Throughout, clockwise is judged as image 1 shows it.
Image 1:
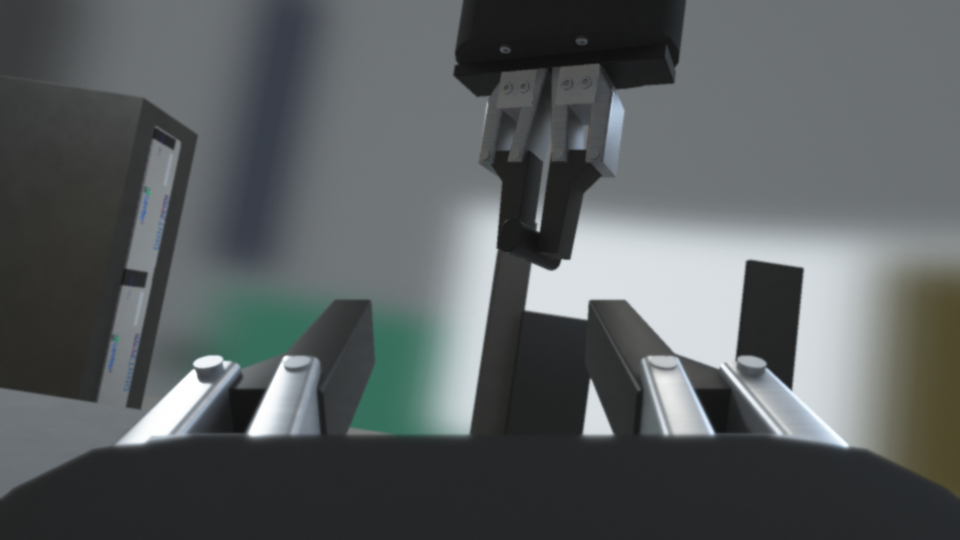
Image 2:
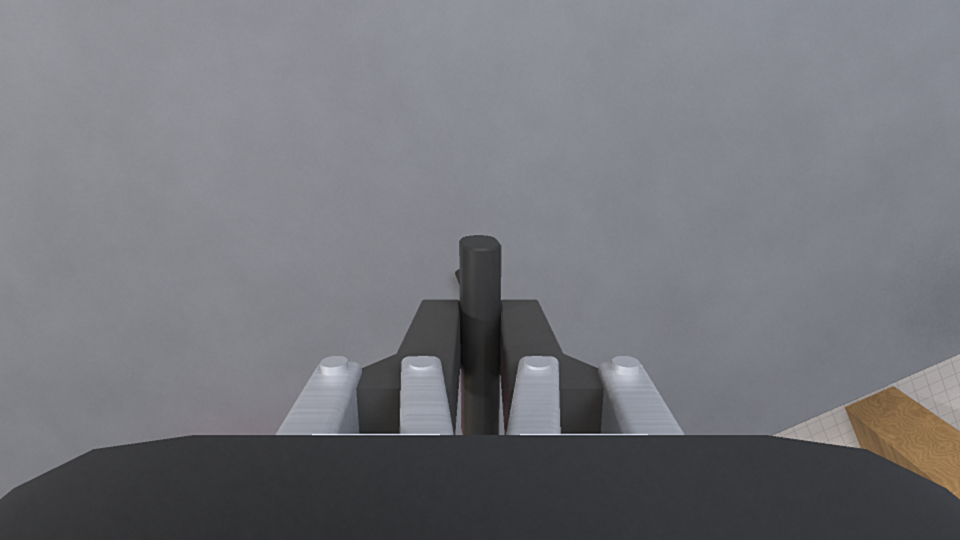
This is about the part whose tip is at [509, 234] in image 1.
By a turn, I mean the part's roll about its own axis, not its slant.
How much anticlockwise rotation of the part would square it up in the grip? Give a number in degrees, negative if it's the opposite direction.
+9
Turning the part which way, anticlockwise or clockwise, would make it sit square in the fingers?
Anticlockwise
